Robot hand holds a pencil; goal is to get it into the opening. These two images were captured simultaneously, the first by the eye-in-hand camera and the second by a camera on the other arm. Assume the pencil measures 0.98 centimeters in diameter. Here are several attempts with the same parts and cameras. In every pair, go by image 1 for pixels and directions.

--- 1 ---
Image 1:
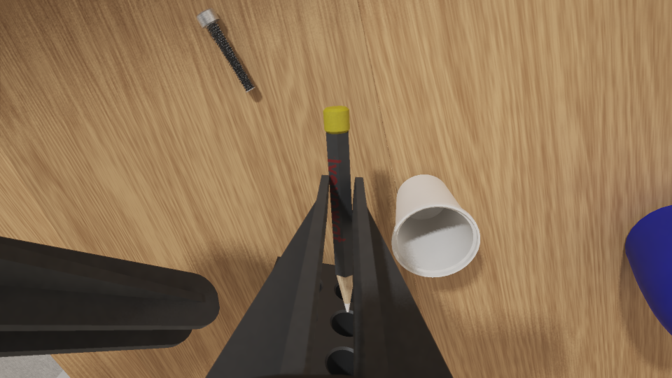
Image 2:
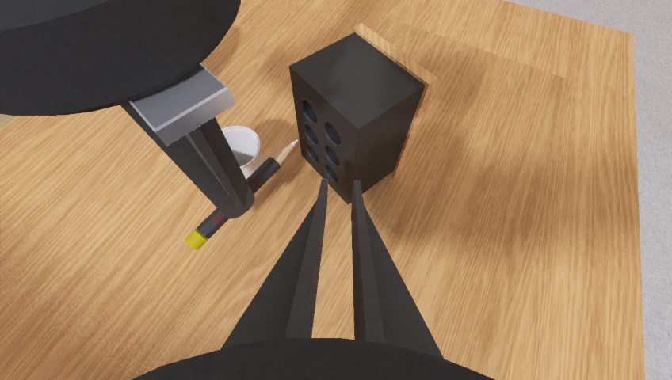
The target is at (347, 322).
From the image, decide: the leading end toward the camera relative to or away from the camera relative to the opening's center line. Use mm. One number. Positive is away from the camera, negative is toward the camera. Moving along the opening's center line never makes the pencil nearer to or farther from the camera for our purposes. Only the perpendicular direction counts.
-5.3
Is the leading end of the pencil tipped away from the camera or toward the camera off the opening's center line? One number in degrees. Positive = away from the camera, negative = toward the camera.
-4
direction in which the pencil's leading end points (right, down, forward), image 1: [0.06, 0.94, 0.34]

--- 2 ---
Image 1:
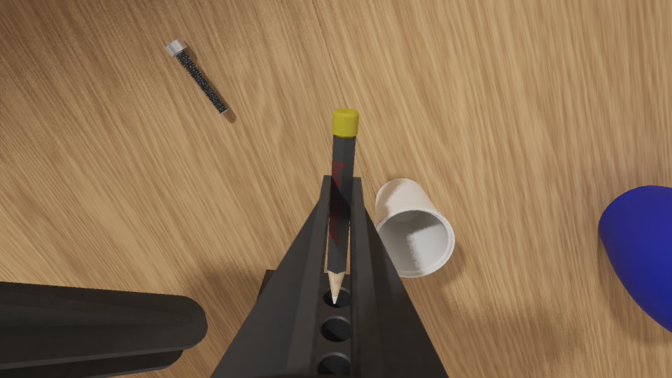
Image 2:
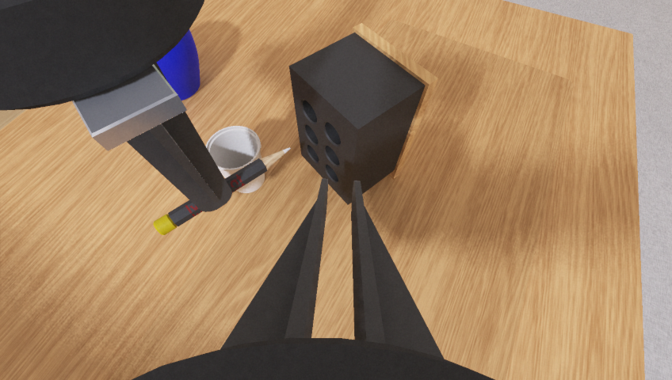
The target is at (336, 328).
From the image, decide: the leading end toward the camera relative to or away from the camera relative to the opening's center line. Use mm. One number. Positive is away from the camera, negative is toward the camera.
-2.5
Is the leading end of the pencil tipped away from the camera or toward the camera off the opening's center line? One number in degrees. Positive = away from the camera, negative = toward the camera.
1
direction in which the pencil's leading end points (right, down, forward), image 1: [-0.05, 0.89, 0.44]

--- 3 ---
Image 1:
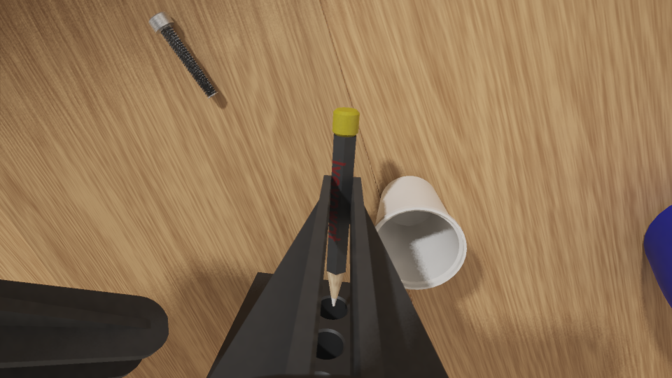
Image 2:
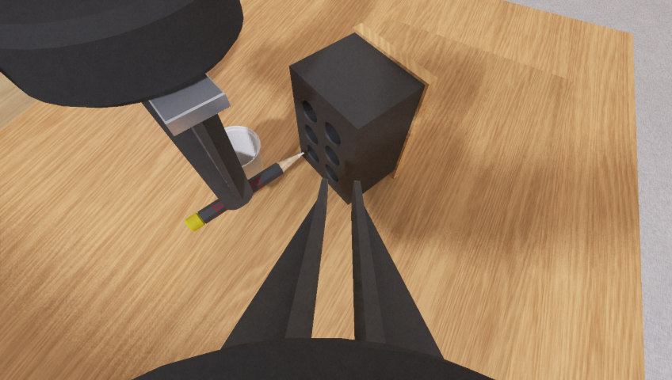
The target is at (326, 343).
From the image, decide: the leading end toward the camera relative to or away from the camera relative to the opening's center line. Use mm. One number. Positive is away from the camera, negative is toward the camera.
16.2
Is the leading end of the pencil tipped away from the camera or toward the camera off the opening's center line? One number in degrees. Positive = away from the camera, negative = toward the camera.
0
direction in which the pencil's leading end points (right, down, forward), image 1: [-0.05, 0.91, 0.42]

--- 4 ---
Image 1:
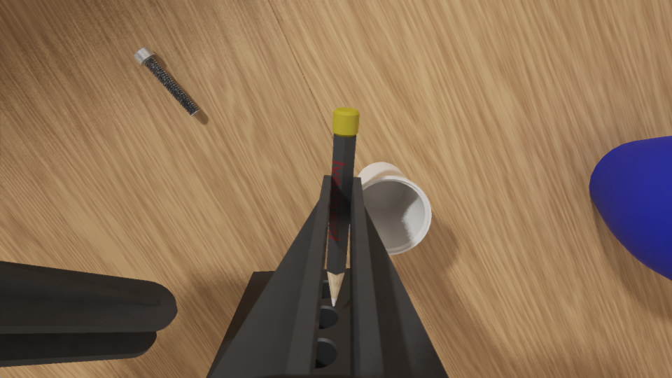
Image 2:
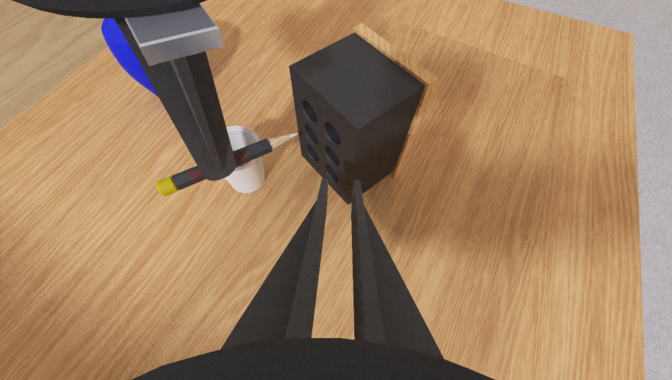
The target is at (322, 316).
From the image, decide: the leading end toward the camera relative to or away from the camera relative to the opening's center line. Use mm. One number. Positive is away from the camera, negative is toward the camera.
-1.8
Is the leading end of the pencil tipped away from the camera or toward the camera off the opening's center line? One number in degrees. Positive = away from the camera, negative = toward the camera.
6
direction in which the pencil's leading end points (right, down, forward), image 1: [-0.05, 0.91, 0.42]
